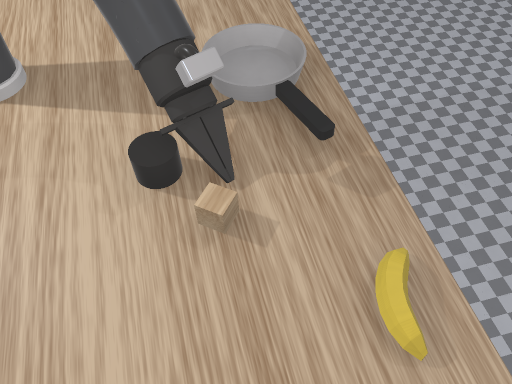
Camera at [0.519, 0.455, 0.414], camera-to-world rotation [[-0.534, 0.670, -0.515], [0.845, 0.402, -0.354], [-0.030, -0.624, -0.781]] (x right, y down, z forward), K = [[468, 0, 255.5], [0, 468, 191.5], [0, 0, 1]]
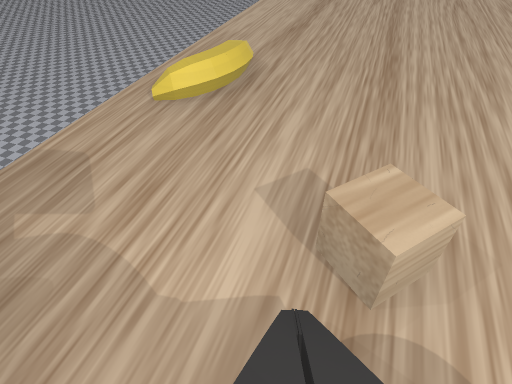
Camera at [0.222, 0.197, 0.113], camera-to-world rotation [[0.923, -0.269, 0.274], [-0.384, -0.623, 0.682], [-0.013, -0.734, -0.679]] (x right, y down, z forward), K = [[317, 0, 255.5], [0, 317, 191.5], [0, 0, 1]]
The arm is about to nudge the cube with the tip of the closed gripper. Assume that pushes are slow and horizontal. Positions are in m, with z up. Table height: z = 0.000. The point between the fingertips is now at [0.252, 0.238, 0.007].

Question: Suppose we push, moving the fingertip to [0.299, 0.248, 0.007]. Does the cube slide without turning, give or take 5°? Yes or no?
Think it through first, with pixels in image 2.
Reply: The push goes from [293, 319] to [387, 254].
In image 2, it goes mostly right.
The center of mass is at [380, 233]. Projected to the push's height, it's at [374, 249].
The push's line passes below the center of mass.
Pushing right, below the center of mass, turns it counterclockwise.
Answer: No

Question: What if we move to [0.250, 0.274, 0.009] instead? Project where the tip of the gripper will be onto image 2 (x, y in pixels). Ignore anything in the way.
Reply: [249, 241]
